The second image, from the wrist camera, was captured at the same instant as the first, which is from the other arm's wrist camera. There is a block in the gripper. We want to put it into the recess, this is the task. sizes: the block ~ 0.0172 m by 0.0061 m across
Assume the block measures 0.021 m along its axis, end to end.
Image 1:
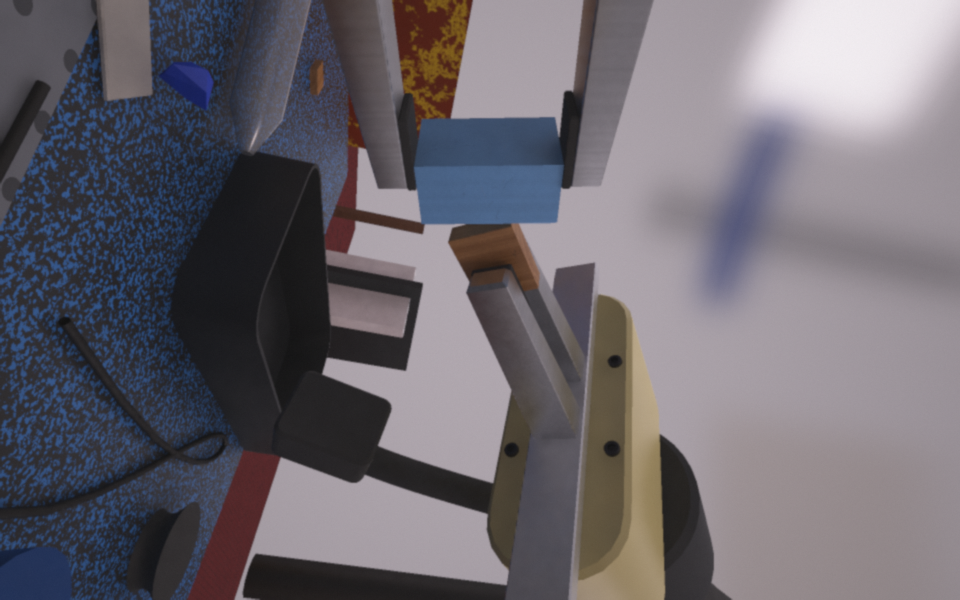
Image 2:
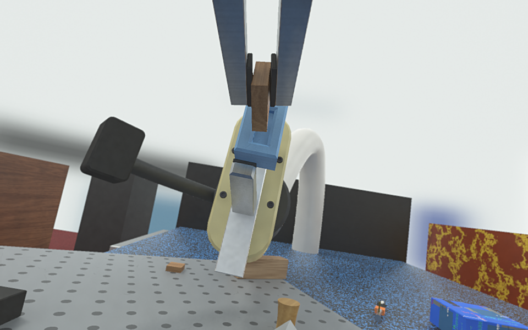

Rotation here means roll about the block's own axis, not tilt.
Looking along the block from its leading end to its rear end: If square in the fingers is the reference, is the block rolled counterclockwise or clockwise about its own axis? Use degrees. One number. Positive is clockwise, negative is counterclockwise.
-4.3

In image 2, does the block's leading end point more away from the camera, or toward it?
away

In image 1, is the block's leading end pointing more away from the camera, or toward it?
toward

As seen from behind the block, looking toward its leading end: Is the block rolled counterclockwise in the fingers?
no
